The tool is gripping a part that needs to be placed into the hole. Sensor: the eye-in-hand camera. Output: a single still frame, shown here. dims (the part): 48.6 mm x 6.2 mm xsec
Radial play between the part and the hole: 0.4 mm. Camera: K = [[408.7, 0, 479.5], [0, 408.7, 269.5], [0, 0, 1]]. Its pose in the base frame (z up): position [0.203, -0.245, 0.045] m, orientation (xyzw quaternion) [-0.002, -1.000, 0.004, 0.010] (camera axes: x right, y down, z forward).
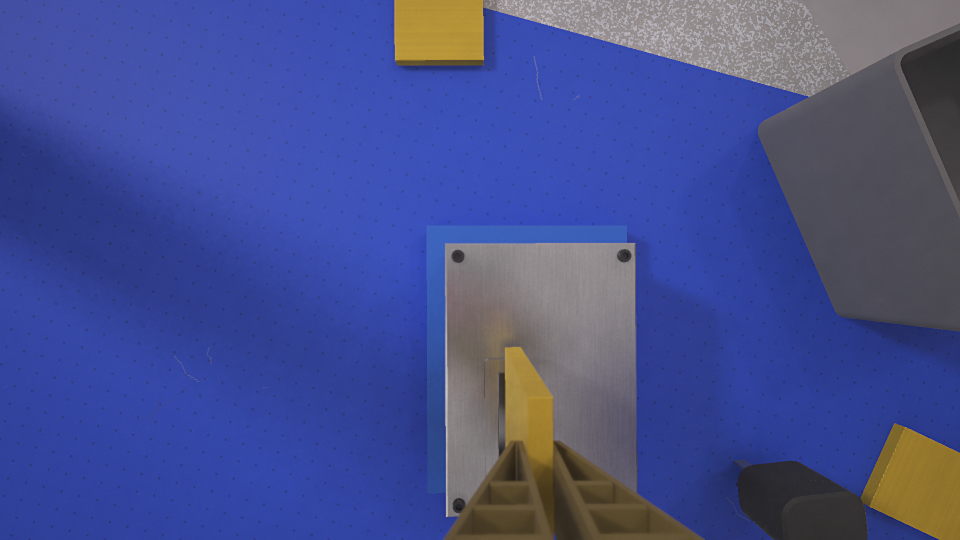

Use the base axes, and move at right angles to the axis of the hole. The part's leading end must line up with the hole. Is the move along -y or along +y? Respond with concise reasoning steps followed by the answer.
Move right ≈ -4.7 mm, along [-0.97, -0.25, 0.00]
Move farther from the camera ≈ 11.9 mm, along [-0.25, 0.97, 0.00]
y: -4.7 × -0.25 + 11.9 × 0.97 = 12.7 mm
=> +y
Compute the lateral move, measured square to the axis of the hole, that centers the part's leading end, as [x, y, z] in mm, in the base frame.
[1.6, 12.7, 0.0]
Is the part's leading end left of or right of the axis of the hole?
Right
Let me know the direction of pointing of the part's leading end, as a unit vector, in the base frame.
[0.00, 0.00, -1.00]
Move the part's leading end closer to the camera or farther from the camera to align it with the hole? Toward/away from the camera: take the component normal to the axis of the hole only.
Farther
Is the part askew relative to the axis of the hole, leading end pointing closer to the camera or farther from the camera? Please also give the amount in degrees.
0°
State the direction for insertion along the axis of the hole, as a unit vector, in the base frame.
[0.00, 0.00, -1.00]
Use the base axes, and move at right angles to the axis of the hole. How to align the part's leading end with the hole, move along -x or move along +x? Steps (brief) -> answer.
Move right ≈ -4.7 mm, along [-0.97, -0.25, 0.00]
Move farther from the camera ≈ 11.9 mm, along [-0.25, 0.97, 0.00]
x: -4.7 × -0.97 + 11.9 × -0.25 = 1.6 mm
=> +x
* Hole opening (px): [507, 432]
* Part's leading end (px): [513, 408]
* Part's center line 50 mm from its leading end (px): [531, 467]
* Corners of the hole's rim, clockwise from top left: [498, 373], [515, 373], [516, 492], [499, 492]
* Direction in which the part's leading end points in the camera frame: [-0.02, 0.01, 1.00]
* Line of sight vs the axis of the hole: 22°
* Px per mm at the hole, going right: 2.4
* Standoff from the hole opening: 7.1 mm
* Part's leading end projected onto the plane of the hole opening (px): [511, 402]
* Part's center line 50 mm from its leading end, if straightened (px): [531, 467]
